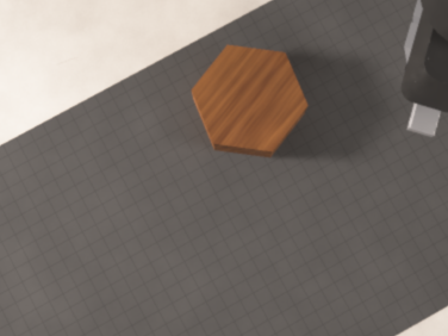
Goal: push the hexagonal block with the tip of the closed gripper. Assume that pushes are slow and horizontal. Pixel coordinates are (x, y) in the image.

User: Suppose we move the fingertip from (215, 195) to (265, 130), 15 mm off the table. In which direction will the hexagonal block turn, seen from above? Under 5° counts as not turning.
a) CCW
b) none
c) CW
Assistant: a
